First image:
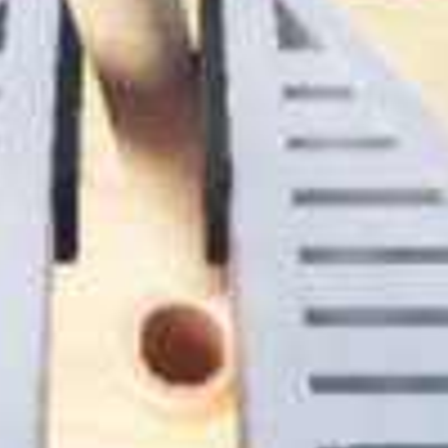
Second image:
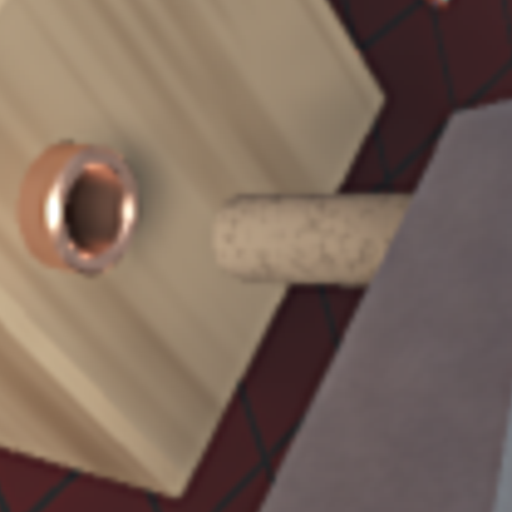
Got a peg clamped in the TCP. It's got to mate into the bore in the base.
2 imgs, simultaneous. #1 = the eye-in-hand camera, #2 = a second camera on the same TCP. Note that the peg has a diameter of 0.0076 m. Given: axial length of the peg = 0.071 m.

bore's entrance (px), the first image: [183, 343]
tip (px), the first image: [197, 261]
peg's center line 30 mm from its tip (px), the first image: [148, 76]
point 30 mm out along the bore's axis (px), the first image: [189, 192]
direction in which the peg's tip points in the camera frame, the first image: [0.14, 0.56, 0.82]
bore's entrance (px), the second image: [98, 211]
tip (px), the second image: [243, 236]
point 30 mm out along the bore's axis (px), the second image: [355, 247]
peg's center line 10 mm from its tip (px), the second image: [327, 238]
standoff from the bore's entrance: 17.4 mm
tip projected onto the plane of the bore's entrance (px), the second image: [103, 216]
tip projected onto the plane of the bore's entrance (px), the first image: [193, 343]
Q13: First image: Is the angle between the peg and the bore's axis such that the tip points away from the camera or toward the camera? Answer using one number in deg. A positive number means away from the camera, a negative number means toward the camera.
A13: -1
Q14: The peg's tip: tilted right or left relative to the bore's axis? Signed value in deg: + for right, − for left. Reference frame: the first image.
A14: 8
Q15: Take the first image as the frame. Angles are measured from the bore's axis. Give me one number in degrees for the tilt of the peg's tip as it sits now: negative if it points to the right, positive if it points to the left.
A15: -8°
